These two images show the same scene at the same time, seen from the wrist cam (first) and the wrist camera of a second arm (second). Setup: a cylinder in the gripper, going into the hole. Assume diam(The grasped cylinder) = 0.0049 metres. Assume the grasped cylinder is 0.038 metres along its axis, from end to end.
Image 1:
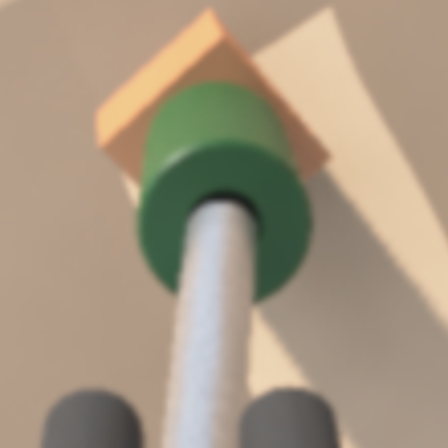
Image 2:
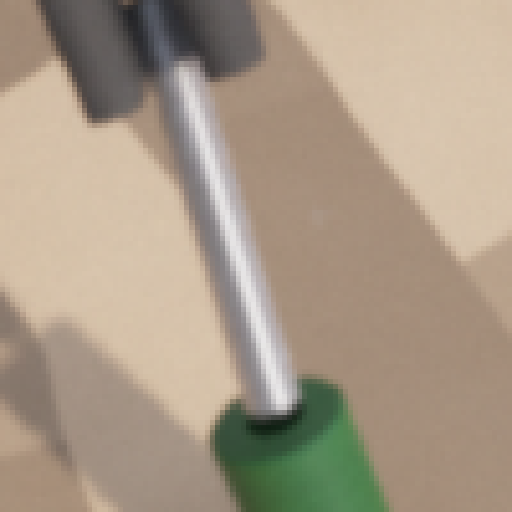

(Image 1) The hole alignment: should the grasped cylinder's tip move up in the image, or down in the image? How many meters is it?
0.000 m
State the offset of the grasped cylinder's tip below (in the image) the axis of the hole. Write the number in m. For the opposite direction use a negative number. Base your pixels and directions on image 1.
0.000
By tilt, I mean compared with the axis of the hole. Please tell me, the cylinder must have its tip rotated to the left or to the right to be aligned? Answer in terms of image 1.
To the left.
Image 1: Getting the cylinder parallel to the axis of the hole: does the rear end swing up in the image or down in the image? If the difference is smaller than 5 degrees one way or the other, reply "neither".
up
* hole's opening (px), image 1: [224, 226]
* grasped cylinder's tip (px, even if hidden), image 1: [222, 227]
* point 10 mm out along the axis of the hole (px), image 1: [228, 262]
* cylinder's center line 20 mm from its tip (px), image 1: [207, 413]
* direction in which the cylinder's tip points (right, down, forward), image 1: [0.06, -0.68, 0.73]
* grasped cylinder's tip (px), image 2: [273, 410]
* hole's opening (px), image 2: [274, 416]
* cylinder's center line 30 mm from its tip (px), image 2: [177, 85]
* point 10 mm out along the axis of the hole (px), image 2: [236, 327]
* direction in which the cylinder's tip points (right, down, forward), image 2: [0.30, 0.95, 0.08]
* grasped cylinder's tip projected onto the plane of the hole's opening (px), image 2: [277, 417]
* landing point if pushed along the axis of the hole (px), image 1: [222, 224]
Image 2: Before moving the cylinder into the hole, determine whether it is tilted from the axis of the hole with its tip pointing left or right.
left
